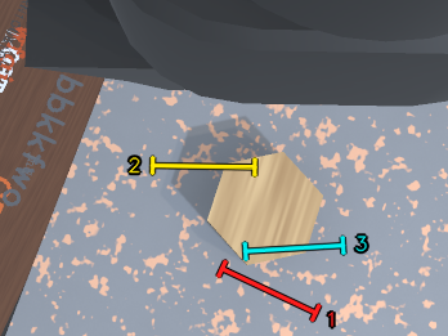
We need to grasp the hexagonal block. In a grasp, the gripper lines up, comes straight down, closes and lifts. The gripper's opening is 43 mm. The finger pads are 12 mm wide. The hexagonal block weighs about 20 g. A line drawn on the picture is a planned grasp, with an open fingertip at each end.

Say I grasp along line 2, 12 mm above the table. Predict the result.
A finger hits the hexagonal block on the way in.
